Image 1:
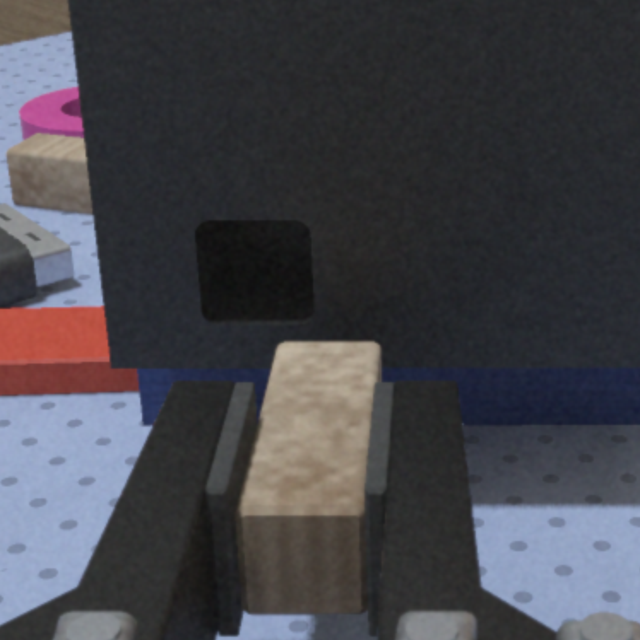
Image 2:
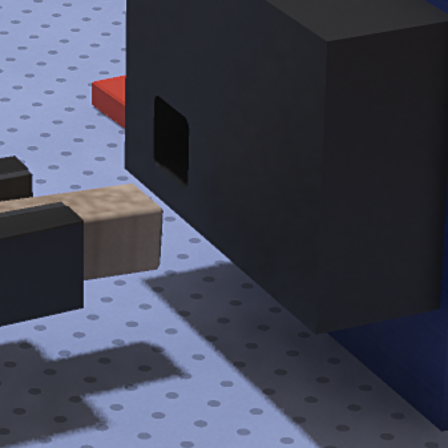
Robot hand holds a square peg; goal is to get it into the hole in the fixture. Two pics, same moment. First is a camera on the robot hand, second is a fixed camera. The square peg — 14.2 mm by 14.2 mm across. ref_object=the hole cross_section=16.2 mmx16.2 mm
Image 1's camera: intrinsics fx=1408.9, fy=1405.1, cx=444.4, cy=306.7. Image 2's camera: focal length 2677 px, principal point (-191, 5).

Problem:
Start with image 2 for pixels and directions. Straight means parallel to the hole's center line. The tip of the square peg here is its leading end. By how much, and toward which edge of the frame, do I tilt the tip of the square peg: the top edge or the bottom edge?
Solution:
2° toward the top edge
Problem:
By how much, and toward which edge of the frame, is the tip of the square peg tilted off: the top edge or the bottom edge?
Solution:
2° toward the bottom edge
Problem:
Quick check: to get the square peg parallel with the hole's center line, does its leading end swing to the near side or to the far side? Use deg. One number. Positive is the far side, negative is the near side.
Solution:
-2
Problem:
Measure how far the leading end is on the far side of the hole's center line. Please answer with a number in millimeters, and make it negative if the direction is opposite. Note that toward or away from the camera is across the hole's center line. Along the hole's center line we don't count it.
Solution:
-4.1
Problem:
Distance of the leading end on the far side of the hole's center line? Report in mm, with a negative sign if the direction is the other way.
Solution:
-4.1
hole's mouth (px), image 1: (255, 273)
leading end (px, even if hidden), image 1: (330, 386)
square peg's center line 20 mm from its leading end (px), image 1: (319, 456)
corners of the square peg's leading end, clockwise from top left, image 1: (283, 345), (375, 344), (377, 426), (287, 426)
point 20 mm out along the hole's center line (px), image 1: (236, 336)
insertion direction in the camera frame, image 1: [0.00, -0.43, 0.90]
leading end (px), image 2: (147, 225)
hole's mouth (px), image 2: (170, 142)
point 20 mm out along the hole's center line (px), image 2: (83, 157)
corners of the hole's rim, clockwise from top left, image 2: (154, 92), (189, 120), (187, 192), (153, 162)
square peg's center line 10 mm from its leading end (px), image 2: (103, 232)
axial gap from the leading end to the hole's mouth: 10.5 mm
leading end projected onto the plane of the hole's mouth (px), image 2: (193, 217)
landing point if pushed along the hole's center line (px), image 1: (336, 351)
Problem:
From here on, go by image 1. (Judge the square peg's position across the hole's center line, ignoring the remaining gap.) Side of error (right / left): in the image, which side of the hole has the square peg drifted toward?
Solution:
Right
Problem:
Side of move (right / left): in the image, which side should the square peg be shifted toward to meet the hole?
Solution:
Left
